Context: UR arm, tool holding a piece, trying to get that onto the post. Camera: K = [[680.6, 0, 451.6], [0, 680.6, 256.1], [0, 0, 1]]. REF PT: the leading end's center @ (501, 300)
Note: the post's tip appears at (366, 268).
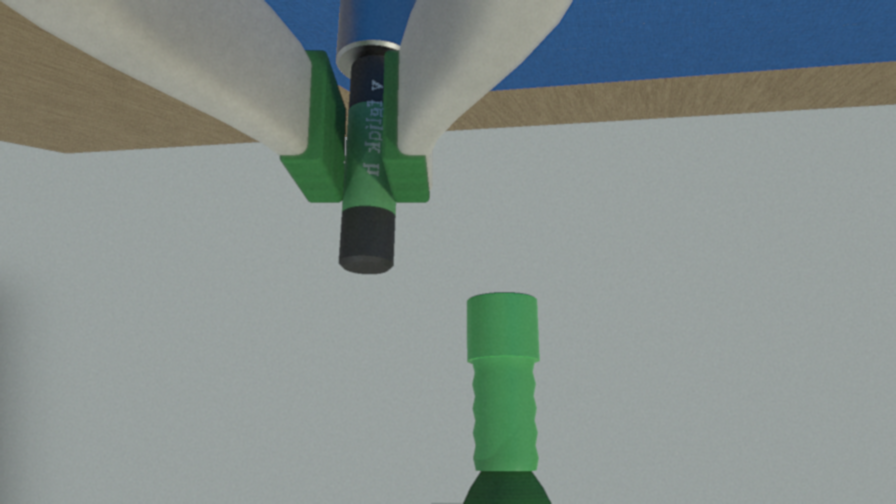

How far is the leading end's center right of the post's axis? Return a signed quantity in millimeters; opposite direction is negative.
27

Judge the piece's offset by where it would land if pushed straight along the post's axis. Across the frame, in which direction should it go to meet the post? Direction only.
left

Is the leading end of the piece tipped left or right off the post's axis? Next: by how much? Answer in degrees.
left, 0.9°

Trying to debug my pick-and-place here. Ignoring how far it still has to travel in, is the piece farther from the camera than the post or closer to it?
Farther

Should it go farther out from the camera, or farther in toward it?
Farther in toward the camera, 18 mm.

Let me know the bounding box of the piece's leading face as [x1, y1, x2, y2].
[466, 291, 537, 307]

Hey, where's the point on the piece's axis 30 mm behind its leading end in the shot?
(505, 447)

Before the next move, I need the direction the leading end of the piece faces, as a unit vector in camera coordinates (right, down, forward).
[0.00, -0.96, 0.29]

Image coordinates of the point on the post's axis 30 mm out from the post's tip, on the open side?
(357, 434)

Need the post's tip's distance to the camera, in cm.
12.8 cm

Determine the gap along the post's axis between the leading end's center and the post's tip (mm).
1 mm

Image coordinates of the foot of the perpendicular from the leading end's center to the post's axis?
(365, 274)

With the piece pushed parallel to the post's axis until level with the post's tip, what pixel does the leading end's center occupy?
(501, 294)

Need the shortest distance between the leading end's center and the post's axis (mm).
32 mm
